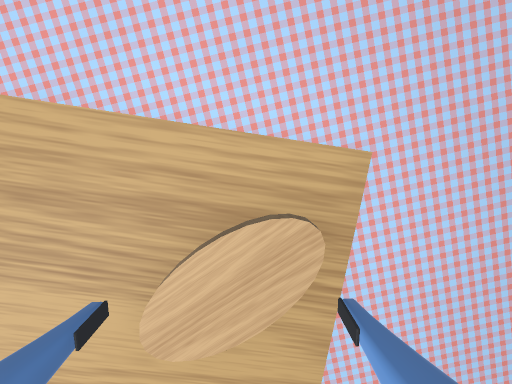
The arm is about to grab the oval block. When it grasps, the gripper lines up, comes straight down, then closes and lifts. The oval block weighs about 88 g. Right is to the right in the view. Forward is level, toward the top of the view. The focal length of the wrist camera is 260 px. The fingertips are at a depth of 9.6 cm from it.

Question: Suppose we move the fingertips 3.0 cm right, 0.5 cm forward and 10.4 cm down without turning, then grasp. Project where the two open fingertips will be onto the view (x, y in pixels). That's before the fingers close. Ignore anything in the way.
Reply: [222, 217] and [332, 217]

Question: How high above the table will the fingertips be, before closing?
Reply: 0.7 cm

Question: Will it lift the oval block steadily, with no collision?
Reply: No

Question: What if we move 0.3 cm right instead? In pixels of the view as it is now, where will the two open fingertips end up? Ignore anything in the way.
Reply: [117, 307] and [346, 304]

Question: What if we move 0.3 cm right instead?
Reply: [116, 307] and [345, 304]
